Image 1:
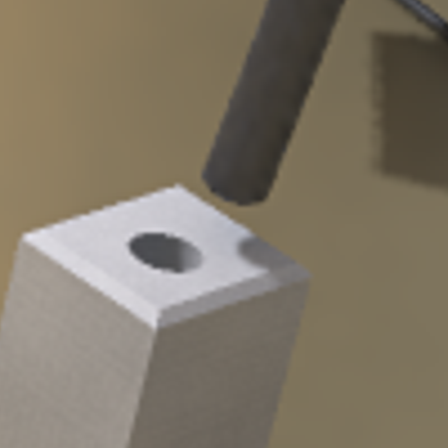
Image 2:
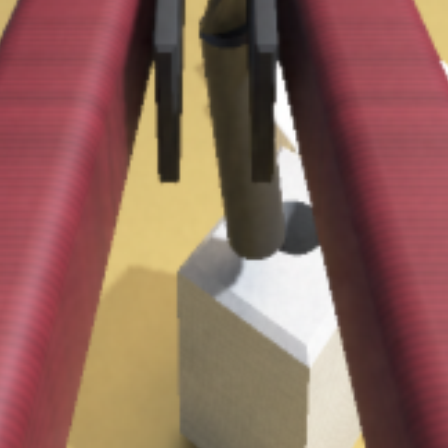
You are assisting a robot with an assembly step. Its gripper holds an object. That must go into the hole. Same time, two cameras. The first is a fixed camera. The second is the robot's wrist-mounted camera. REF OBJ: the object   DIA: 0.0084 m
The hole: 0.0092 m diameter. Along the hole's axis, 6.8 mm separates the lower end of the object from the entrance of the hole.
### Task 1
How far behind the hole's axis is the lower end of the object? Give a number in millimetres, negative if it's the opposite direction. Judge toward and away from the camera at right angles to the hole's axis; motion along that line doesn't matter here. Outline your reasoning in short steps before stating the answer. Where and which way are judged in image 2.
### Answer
Image 2: lower end at (257, 237), hole at (294, 227)
Image 1: lower end at (232, 189), hole at (165, 252)
Let g be the gap along the axis, d the offset away from image 2's camera, and s the offset to the right in image 2
s ≈ -5.4 mm
In image 2 it looks -1.7 mm out along the axis: 0.63 g + 0.78 d + 0.02 s = -1.7
In image 1 it looks 9.4 mm out along the axis: 0.88 g - 0.48 d + 0.04 s = 9.4
Solving: g = 6.8 mm, d = -7.5 mm
Answer: -7.5
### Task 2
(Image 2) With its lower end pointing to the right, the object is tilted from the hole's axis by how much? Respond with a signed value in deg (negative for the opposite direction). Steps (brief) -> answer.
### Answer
Lower end at (257, 237)
30 mm back along its center line: (236, 72)
If it were straight, that would be at (260, 73)
The difference has a component of 23.8 px to the left
At about 7.51 px/mm, that's 23.8 / 7.51 = 3.2 mm
Its upper end leans asin(3.2 / 30) = 6° that way, so its lower end points to the right
Answer: 6
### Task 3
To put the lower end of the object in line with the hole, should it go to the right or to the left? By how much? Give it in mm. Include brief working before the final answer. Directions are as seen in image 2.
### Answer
Lower end at (257, 237), hole at (294, 227)
Gap along the axis ≈ 6.8 mm
Pushed straight in, it lands at (256, 271)
Its miss has a component of 36.7 px to the left
Scale that way ≈ 6.77 px/mm
Offset = 36.7 / 6.77 = 5.4 mm
Answer: 5.4 mm right
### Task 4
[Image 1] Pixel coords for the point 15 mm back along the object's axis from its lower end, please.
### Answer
(272, 87)
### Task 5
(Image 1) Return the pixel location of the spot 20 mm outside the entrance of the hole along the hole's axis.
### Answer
(200, 110)
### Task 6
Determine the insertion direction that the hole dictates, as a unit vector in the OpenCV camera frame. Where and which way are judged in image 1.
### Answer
[-0.10, 0.88, 0.46]
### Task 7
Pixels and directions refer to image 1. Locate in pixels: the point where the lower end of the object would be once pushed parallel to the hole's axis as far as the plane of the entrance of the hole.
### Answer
(220, 237)
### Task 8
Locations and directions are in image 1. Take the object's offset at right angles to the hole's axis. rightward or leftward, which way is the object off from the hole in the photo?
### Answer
rightward
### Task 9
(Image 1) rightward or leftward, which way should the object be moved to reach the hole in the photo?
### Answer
leftward
